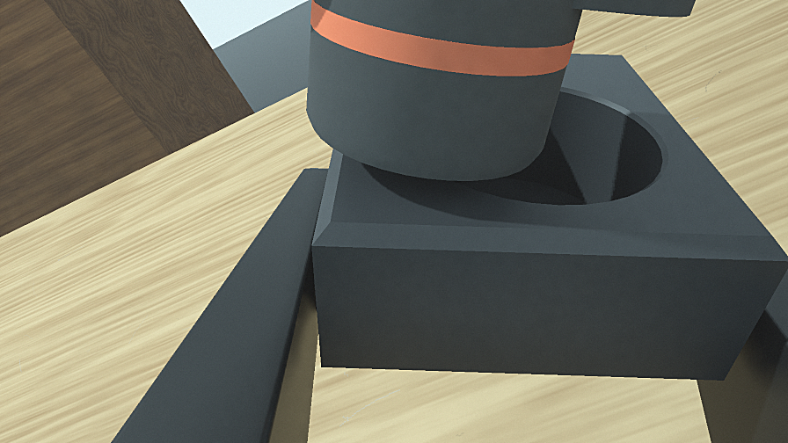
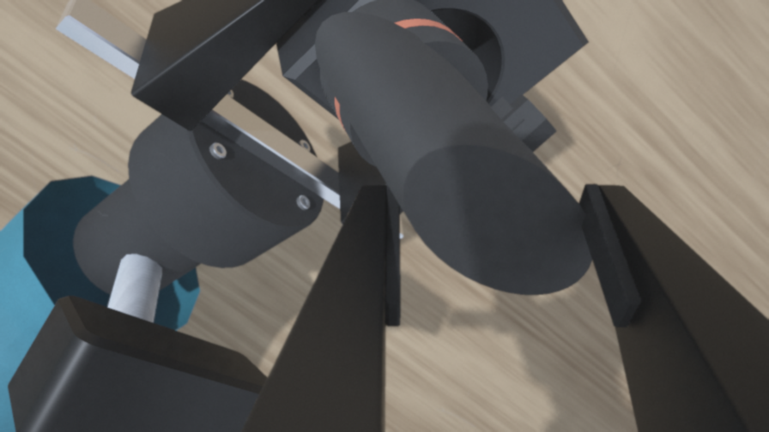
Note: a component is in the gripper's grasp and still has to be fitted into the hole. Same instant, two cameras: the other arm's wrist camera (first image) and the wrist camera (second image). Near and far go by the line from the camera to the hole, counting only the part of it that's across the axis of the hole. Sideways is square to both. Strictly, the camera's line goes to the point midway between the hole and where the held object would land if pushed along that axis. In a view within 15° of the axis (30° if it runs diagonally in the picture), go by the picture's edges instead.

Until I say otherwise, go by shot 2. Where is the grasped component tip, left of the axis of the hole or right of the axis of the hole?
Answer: Left
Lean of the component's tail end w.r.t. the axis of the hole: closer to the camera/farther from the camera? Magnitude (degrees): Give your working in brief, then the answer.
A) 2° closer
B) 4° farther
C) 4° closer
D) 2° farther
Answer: Tip at (382, 60)
50 mm back along its center line: (486, 197)
If it were straight, that would be at (447, 204)
The difference has a component of 13.6 px farther from the camera
At about 3.77 px/mm, that's 13.6 / 3.77 = 3.6 mm
Its tail end leans asin(3.6 / 50) = 4° that way, so its tip points closer to the camera
=> B
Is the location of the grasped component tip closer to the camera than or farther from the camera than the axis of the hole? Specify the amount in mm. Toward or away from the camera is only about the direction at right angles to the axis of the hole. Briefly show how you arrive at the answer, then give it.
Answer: Shot 2: tip at (382, 60), hole at (435, 79)
Shot 1: tip at (424, 129), hole at (531, 131)
Let g be the gap along the axis, d the offset away from shot 2's camera, and s the offset to the right in shot 2
s ≈ -9.4 mm
In shot 2 it looks -10.0 mm out along the axis: 0.59 g + 0.81 d + 0.04 s = -10.0
In shot 1 it looks -1.8 mm out along the axis: 0.9 g - 0.01 d + 0.44 s = -1.8
Solving: g = 2.4 mm, d = -13.7 mm
=> 13.7 mm closer
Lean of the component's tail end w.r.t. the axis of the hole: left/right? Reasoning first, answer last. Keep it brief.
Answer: Tip at (382, 60)
50 mm back along its center line: (486, 197)
If it were straight, that would be at (447, 204)
The difference has a component of 37.9 px right
At about 5.74 px/mm, that's 37.9 / 5.74 = 6.6 mm
Its tail end leans asin(6.6 / 50) = 8° that way, so its tip points left
=> Right
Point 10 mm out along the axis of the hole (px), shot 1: (544, 64)
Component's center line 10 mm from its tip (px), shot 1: (436, 55)
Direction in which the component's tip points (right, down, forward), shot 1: [-0.13, 0.86, 0.50]
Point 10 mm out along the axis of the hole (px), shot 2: (447, 100)
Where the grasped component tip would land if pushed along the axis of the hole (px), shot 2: (379, 55)
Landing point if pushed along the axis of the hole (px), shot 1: (423, 146)
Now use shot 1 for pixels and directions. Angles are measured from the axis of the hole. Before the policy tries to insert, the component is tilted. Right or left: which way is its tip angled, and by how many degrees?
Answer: Left, 5 degrees
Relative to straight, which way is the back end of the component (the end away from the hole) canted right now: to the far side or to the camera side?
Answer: Far side
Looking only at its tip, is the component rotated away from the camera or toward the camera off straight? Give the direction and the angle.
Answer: Toward the camera, 7°
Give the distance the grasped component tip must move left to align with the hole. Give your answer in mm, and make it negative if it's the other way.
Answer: -14.8
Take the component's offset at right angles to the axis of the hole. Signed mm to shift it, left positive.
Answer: -14.8 mm
